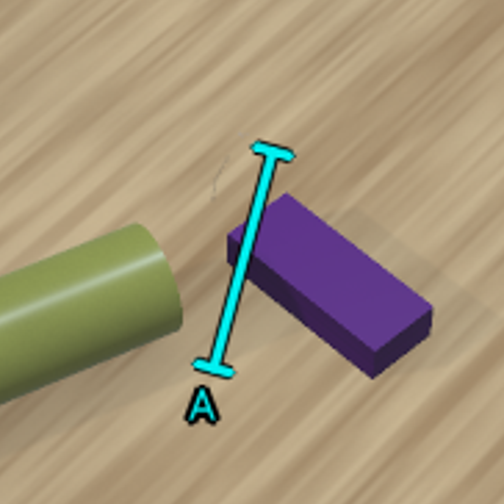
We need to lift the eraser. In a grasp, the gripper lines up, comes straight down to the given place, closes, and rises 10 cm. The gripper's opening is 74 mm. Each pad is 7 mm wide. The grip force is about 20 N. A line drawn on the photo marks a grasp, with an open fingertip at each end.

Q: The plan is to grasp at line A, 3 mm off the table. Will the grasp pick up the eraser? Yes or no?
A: No
